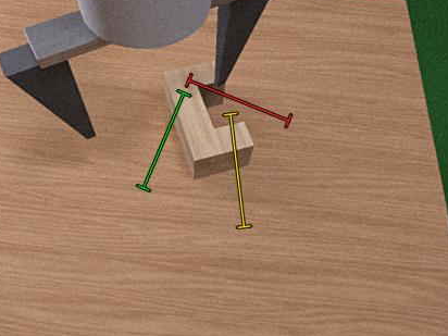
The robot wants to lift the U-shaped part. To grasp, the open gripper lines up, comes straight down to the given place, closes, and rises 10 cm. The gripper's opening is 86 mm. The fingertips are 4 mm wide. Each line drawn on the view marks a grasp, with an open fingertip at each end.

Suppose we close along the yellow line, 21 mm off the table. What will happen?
It's held firmly, and lifts cleanly.
